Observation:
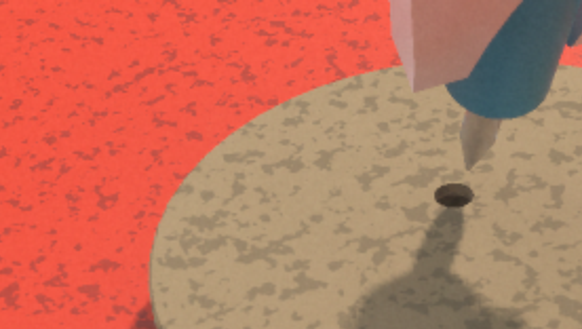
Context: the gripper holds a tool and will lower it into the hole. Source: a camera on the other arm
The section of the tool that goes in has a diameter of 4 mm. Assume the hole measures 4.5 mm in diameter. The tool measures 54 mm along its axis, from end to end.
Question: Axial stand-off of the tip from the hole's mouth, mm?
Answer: 2 mm
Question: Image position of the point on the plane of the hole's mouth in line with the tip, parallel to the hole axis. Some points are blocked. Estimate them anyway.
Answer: [467, 183]
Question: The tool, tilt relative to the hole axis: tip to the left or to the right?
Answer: Left
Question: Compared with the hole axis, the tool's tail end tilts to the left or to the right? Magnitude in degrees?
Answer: Right, 8.9°
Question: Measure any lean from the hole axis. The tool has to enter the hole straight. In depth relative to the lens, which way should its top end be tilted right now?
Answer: Away from the lens
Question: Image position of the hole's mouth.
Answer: [453, 195]
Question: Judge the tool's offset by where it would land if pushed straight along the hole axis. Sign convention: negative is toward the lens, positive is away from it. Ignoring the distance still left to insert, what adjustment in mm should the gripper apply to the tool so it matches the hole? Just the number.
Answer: -2
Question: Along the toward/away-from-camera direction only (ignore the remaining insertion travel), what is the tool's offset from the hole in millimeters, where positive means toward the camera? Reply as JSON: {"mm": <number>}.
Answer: {"mm": -2}
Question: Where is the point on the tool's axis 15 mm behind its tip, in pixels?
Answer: [493, 81]
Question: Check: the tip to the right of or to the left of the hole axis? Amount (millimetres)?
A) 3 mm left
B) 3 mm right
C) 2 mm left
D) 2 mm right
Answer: D
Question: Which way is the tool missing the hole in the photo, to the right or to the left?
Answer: It's missing it to the right.
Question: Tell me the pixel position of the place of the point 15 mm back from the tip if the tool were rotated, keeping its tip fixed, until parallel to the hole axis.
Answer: [471, 47]
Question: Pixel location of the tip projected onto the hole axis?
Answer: [454, 180]
